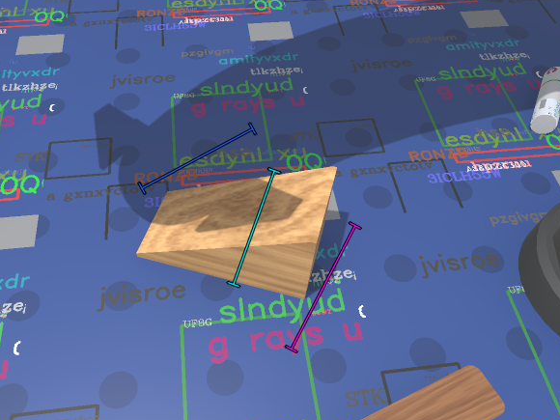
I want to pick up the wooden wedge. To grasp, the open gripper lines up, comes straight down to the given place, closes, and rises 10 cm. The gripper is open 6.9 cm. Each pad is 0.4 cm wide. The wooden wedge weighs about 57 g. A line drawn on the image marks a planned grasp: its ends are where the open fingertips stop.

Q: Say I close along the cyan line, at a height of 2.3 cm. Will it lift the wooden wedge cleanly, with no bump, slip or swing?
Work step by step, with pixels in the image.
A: Open fingertips: (233, 284) and (274, 170)
Way in: clear.
The fingers overlap it by 1.1 cm from their tips.
Width at the pads: 4.1 cm
Once gripped, the pads press on it head-on.
Weight: about 57 g
Center of mass: (255, 231), 0.2 cm horizontally from the middle of where it's gripped
The pads can hold that.
Answer: Yes.
